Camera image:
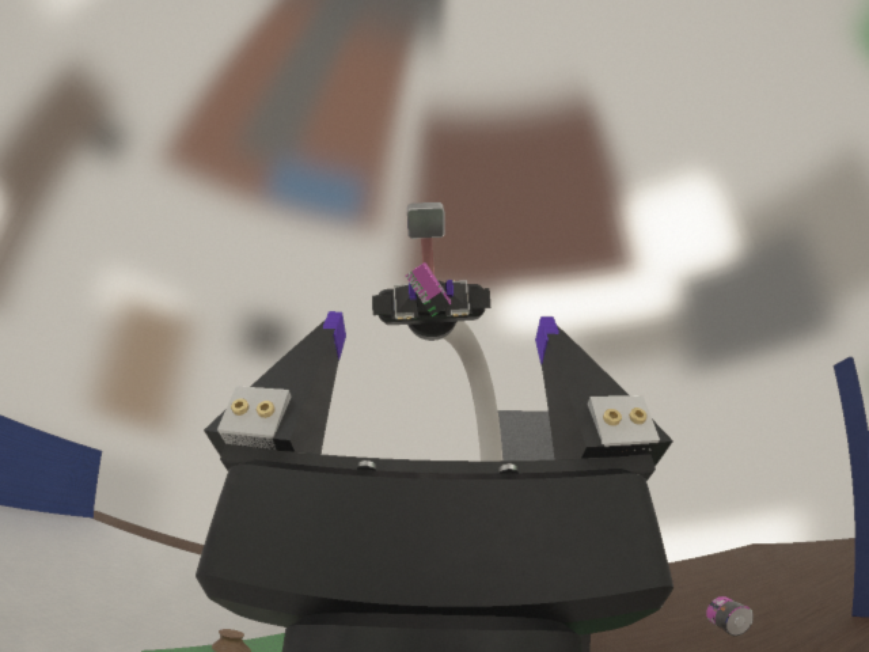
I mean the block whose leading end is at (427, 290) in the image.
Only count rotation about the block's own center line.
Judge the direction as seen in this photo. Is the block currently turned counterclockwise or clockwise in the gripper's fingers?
Counterclockwise
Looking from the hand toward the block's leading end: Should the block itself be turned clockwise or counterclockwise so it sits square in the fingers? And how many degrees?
30° counterclockwise
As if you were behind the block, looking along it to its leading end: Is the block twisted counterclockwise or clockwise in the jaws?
Clockwise
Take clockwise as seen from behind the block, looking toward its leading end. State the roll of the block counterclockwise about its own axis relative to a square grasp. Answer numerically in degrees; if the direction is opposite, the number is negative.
-30
